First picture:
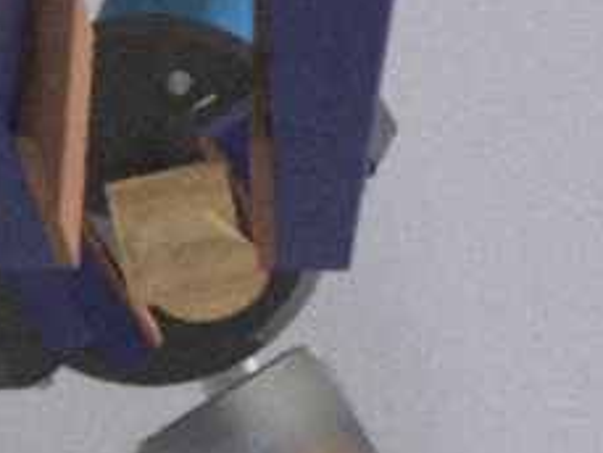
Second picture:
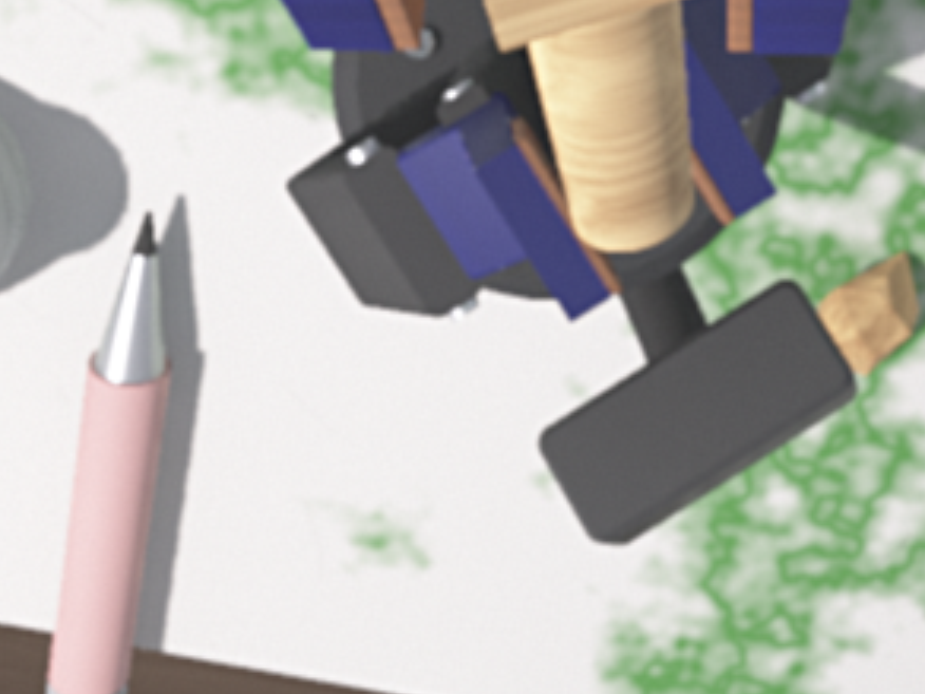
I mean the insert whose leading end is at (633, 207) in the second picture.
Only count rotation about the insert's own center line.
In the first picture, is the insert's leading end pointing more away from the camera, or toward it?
toward

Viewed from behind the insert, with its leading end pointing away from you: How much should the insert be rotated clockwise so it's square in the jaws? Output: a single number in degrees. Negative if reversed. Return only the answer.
19
